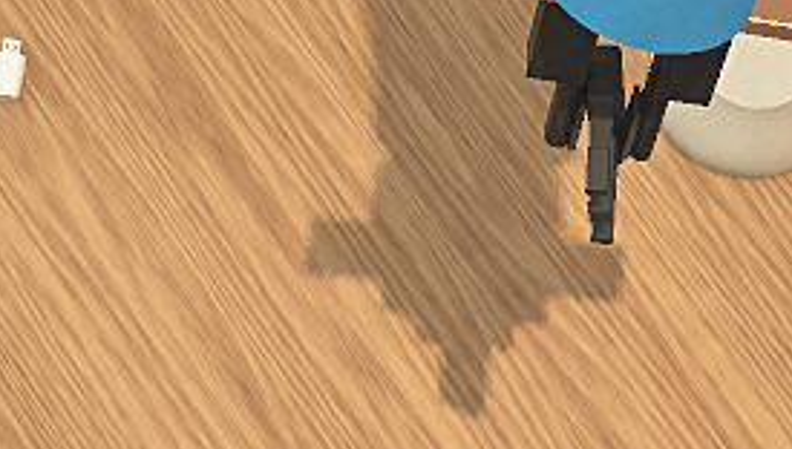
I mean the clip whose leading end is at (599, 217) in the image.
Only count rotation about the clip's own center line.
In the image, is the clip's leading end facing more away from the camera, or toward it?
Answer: toward

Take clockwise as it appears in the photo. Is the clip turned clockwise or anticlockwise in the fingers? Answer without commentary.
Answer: anticlockwise
